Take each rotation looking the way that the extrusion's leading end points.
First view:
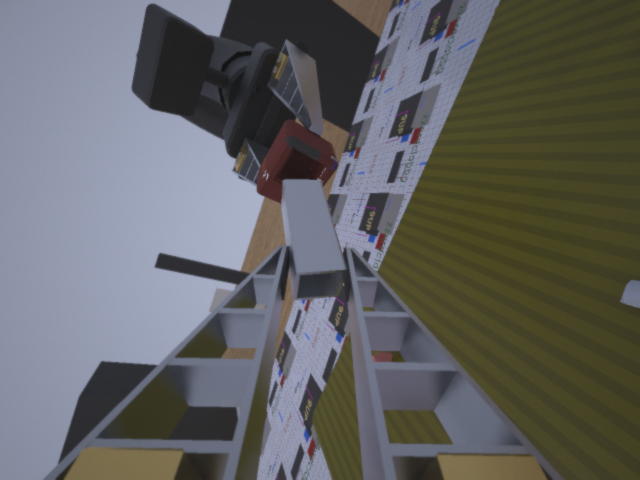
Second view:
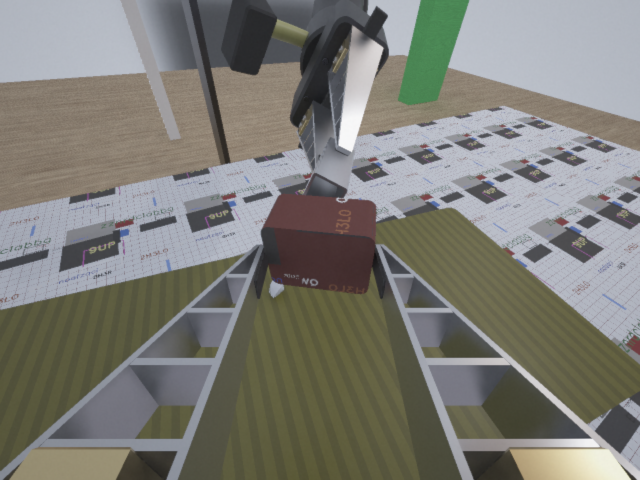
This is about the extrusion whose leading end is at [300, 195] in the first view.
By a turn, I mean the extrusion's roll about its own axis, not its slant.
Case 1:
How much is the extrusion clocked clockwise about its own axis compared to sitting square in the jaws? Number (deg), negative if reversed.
7
